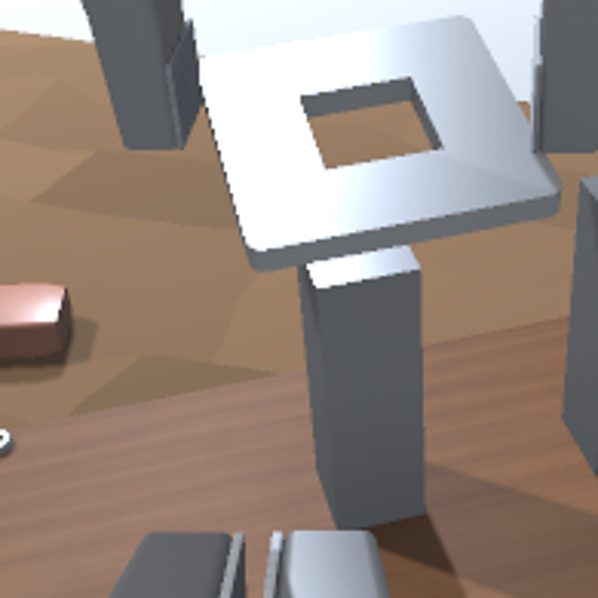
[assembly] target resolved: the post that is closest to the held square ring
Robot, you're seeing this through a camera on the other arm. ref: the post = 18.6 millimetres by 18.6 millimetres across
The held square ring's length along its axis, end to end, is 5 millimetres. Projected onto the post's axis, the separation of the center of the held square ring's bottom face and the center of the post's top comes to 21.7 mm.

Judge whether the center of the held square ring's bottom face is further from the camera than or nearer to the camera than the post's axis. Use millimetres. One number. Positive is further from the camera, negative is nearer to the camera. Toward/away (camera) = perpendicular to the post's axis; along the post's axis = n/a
-1.8
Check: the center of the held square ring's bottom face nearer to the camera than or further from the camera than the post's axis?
Nearer
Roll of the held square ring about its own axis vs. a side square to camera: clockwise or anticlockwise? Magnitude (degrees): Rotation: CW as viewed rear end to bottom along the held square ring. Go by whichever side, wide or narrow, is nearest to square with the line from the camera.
14° anticlockwise
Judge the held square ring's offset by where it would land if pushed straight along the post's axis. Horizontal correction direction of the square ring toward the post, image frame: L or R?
L
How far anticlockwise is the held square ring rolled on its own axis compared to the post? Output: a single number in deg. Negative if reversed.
0
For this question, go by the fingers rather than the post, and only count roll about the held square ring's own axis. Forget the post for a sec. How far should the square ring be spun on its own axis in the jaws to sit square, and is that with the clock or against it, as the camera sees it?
20 degrees with the clock
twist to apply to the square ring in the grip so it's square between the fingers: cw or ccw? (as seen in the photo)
cw
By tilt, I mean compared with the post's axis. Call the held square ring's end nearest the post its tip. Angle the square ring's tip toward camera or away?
toward
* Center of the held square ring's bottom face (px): [369, 145]
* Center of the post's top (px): [355, 249]
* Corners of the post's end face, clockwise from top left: [293, 231], [391, 213], [420, 268], [316, 288]
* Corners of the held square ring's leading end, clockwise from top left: [197, 82], [467, 37], [563, 216], [252, 276]
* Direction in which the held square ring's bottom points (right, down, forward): [0.02, 0.65, 0.76]
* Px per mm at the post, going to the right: 5.6
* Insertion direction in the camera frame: [0.05, 0.77, 0.64]
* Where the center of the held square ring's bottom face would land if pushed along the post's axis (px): [375, 253]
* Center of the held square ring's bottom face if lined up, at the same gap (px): [348, 141]
